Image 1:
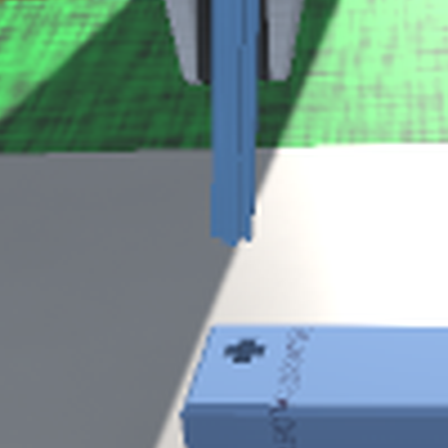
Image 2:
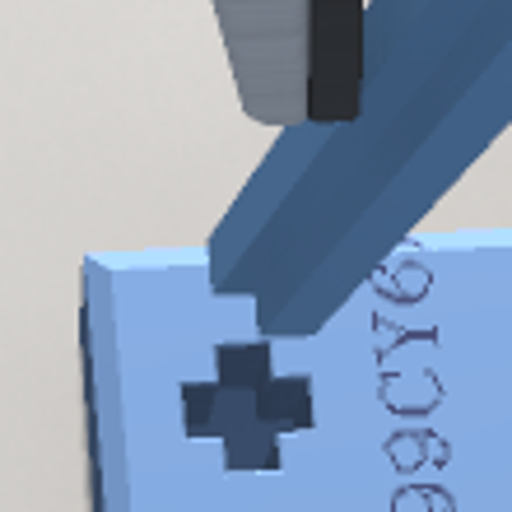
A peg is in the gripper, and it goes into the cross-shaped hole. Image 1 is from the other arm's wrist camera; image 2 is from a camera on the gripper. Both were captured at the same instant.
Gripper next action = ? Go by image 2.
Tilt the peg's top 7.5° left, pivoting on its leading end. Shift the peg 0.0022 m down in the image. Then push it straight in.
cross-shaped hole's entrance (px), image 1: (244, 350)
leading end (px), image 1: (232, 235)
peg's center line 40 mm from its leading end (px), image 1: (235, 48)
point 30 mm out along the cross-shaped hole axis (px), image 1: (228, 224)
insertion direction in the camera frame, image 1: [0.05, 0.84, 0.54]
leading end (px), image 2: (279, 266)
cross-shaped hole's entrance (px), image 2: (248, 407)
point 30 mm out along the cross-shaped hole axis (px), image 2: (288, 287)
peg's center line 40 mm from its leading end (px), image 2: (482, 12)
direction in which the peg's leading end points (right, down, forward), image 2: [-0.24, 0.12, 0.96]
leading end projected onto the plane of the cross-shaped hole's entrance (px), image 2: (245, 375)
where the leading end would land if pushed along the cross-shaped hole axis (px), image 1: (246, 344)
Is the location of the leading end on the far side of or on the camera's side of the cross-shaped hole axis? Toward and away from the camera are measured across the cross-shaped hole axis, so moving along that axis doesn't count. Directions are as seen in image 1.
far side
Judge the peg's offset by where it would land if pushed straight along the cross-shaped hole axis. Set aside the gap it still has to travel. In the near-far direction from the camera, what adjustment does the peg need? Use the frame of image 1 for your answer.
Move it nearer the camera.
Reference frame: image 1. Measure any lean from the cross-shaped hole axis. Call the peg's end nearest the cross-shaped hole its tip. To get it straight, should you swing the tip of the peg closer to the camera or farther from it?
closer
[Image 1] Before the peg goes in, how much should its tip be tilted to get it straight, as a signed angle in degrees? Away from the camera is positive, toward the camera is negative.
-2.2°
